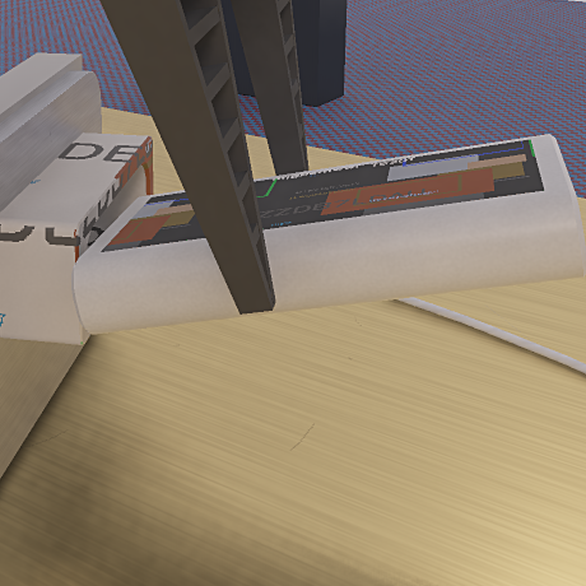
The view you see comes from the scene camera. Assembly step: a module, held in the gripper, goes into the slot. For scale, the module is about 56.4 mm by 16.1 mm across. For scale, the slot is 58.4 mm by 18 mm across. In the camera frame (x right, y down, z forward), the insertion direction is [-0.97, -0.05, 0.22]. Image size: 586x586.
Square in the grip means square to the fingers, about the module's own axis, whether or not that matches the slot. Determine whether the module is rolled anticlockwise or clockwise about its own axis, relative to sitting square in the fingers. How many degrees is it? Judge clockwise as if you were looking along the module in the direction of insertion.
Clockwise, 3°

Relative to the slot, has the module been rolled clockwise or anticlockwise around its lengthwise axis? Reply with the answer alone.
Clockwise

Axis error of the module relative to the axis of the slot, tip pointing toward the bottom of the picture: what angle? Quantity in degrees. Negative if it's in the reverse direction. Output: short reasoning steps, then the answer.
Tip at (114, 260)
50 mm back along its center line: (339, 229)
If it were straight, that would be at (343, 277)
The difference has a component of 47.3 px toward the top of the picture
At about 4.8 px/mm, that's 47.3 / 4.8 = 9.9 mm
Its back end leans asin(9.9 / 50) = 11° that way, so its tip points toward the bottom of the picture
Answer: +11

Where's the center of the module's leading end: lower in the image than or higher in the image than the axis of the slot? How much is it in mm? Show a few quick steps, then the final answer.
Tip at (114, 260), slot at (121, 230)
Gap along the axis ≈ 3.4 mm
Pushed straight in, it lands at (99, 259)
Its miss has a component of 30.4 px toward the bottom of the picture
Scale that way ≈ 4.38 px/mm
Offset = 30.4 / 4.38 = 6.9 mm
Answer: Lower, 6.9 mm

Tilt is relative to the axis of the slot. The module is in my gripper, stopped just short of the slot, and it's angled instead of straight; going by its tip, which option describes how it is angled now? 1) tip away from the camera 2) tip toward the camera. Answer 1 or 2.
1

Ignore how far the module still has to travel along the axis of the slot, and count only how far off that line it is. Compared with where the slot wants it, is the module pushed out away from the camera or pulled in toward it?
Pulled in

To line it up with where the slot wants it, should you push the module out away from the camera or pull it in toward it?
Push out
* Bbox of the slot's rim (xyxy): [86, 165, 149, 306]
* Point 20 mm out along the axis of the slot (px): (204, 236)
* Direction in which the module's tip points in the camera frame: [-0.94, 0.16, 0.30]
